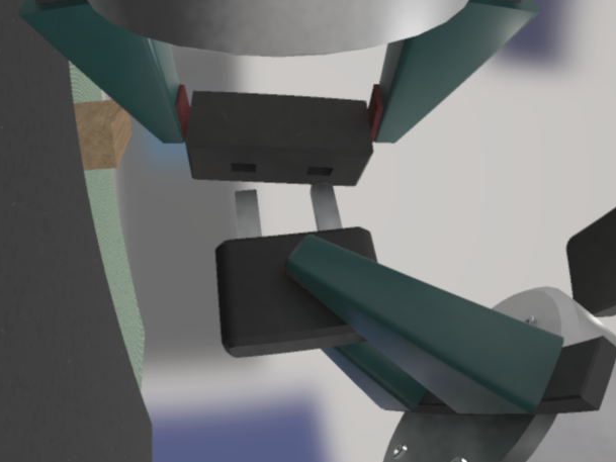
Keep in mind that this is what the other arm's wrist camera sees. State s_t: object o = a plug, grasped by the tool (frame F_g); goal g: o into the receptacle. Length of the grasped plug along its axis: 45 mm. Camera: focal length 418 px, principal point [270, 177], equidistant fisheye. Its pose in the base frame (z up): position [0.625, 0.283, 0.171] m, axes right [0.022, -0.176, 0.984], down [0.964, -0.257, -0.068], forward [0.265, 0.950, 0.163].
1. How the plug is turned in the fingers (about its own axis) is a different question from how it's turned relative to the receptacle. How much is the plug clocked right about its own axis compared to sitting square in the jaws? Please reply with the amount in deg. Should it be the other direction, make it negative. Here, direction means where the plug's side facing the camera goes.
-3
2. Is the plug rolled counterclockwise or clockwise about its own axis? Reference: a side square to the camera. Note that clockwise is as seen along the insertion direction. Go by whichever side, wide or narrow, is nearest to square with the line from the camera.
Clockwise
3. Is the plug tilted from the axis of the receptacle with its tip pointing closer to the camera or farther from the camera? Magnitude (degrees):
5 degrees farther
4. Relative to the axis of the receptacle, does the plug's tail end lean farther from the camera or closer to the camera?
Closer
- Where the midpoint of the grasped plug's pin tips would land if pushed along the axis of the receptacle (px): [283, 176]
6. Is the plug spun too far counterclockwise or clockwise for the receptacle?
Counterclockwise
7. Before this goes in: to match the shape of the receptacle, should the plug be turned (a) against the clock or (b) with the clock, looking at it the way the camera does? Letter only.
b
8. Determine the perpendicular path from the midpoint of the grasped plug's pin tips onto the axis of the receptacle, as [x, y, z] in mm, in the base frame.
[-2.8, -2.7, -1.0]
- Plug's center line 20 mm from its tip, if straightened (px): [283, 255]
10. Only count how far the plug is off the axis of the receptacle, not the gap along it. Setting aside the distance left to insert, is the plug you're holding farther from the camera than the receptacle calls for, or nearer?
Farther
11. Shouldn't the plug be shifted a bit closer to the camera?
Yes
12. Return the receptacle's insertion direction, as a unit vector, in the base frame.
[-0.72, 0.68, 0.15]
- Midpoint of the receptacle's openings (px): [281, 169]
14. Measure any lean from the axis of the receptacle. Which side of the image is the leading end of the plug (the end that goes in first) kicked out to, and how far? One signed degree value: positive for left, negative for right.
8°
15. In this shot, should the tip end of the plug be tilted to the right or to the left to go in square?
It should be tilted to the right.
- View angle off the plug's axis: 58 degrees
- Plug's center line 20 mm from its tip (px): [293, 252]
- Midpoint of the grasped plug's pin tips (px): [283, 189]
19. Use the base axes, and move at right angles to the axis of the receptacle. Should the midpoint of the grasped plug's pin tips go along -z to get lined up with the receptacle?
Yes
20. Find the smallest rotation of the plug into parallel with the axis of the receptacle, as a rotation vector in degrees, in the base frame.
[5, 4, 6]
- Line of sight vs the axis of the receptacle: 60 degrees
